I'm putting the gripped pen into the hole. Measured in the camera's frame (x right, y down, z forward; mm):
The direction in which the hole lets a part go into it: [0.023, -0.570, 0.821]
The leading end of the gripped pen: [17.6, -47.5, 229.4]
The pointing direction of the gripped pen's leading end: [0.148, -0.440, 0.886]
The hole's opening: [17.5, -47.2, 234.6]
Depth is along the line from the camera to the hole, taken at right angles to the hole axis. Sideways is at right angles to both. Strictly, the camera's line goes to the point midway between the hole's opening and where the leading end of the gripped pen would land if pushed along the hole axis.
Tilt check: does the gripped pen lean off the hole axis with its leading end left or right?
Right
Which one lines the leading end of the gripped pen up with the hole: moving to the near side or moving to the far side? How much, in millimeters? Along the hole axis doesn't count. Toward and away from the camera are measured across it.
3 mm to the far side
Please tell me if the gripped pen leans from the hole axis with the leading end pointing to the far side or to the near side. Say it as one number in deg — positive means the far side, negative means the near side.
9
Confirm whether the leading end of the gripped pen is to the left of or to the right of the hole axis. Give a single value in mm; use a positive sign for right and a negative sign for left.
1
